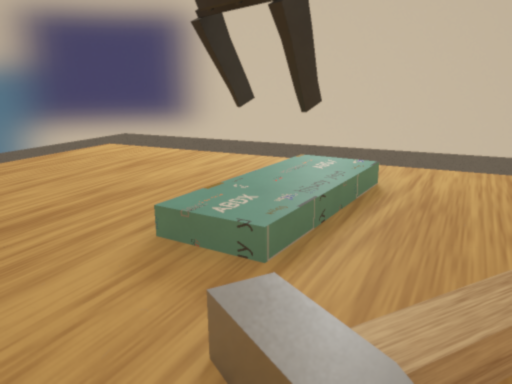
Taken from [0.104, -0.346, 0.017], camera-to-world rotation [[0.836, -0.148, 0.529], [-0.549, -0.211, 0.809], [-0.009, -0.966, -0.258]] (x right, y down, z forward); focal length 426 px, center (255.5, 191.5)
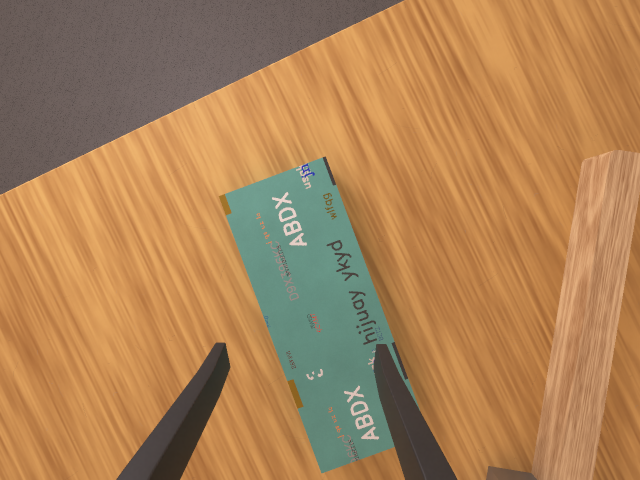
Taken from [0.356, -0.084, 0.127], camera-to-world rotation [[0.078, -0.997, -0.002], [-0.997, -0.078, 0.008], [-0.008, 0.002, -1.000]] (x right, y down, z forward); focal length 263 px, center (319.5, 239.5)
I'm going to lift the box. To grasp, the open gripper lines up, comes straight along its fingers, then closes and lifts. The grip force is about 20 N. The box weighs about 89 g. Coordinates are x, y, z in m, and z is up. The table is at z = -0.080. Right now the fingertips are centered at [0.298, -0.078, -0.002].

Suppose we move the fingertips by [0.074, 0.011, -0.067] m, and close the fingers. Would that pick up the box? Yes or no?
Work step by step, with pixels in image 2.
Open fingertips: [253, 216] and [349, 216]
Their height above the table: 0.010 m
Way in: a finger hits the box at [243, 234].
Answer: No
